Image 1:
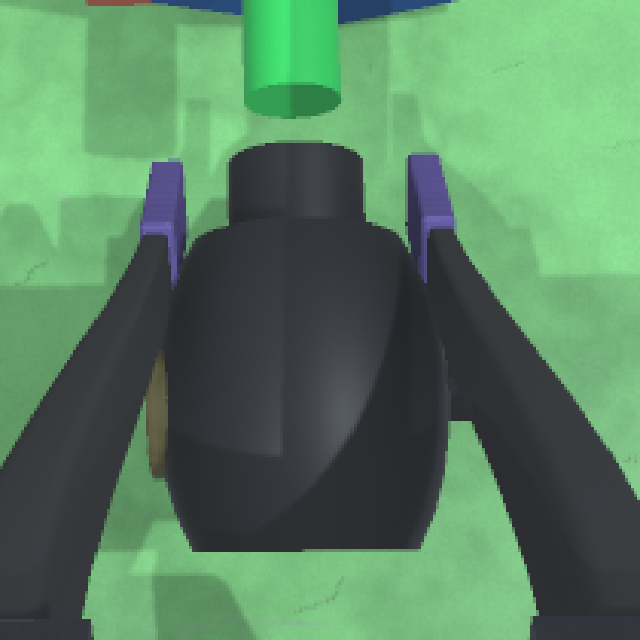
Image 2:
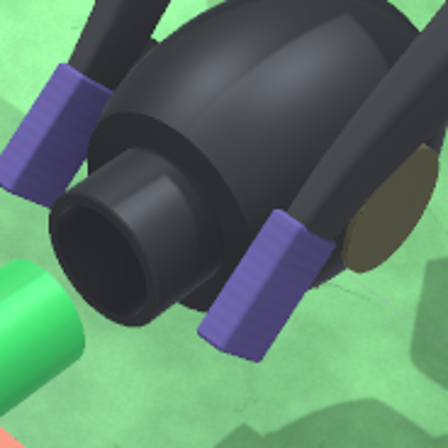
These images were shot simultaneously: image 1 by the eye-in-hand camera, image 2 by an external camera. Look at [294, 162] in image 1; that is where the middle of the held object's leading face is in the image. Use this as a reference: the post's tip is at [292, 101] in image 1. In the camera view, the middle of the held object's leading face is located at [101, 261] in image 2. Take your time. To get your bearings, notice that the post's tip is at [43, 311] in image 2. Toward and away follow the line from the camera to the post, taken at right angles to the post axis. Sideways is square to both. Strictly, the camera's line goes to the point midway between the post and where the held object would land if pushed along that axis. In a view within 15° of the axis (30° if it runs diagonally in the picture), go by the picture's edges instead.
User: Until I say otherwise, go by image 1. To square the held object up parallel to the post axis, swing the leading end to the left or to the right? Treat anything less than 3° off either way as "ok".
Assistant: ok
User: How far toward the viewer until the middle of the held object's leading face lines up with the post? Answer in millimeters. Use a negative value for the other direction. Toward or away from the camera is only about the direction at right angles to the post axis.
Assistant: -1.8
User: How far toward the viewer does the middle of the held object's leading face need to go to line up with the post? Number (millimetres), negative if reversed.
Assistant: -1.8
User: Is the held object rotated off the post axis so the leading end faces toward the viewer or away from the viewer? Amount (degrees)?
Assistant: 0.1° away
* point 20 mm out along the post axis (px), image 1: [296, 220]
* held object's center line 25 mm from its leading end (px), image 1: [299, 320]
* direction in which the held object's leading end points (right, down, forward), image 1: [-0.01, -0.94, 0.34]
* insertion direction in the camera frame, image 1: [-0.01, -0.94, 0.34]
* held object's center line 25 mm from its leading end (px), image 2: [222, 175]
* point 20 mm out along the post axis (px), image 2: [145, 238]
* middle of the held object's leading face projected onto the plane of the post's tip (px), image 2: [43, 301]
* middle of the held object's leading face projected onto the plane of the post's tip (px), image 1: [292, 97]
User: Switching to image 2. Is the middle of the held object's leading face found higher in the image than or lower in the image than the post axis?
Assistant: higher
